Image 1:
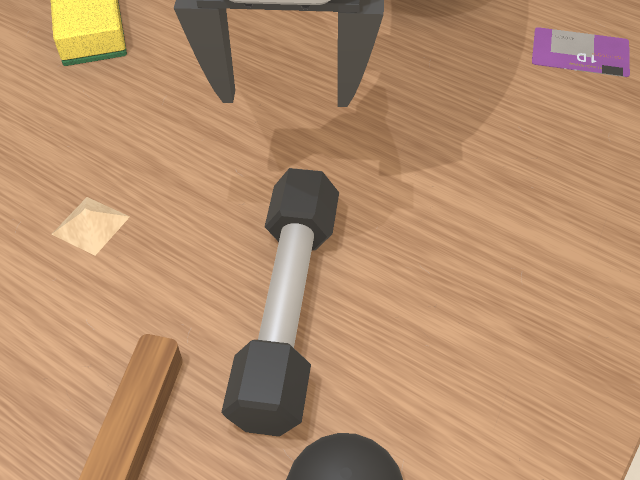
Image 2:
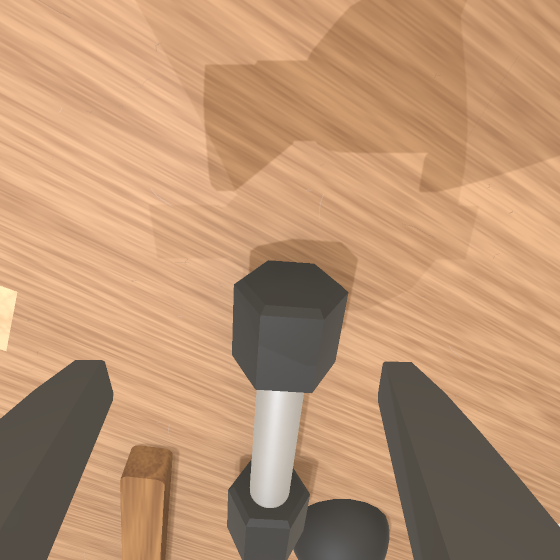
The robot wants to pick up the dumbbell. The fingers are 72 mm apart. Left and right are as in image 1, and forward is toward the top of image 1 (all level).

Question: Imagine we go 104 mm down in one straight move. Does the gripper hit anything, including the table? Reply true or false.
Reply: true
